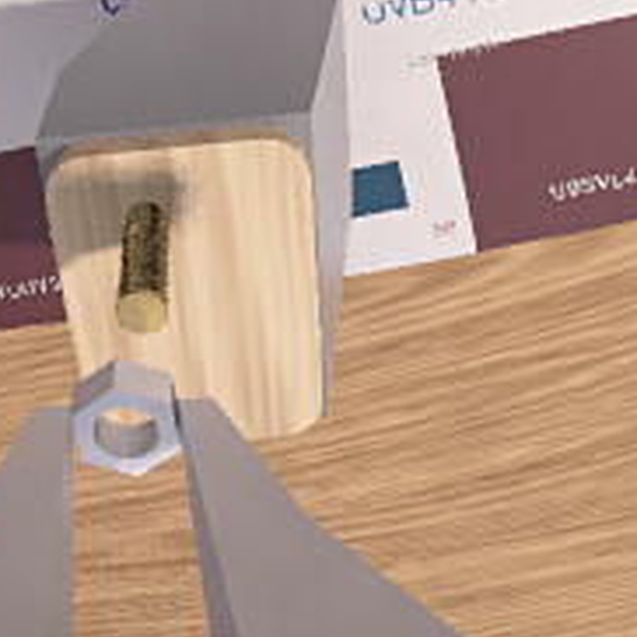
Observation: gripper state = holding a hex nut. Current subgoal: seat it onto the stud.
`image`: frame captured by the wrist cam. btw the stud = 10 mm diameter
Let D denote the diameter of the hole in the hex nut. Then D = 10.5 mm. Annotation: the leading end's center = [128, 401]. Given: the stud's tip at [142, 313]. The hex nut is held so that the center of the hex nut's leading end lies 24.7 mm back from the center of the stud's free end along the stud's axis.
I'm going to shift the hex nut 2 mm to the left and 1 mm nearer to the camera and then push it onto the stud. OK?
Not yet. That move goes the wrong way. Move the hex nut 2 mm to the right and 1 mm nearer to the camera. Then slide it straight on.
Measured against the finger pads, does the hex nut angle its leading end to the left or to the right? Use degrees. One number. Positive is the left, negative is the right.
-5
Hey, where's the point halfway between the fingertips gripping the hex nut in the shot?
[124, 413]
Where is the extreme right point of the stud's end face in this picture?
[168, 315]
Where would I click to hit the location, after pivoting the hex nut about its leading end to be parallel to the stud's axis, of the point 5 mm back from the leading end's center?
[126, 420]
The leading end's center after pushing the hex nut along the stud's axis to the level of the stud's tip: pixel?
[133, 319]
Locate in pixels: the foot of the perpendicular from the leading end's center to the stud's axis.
[137, 394]
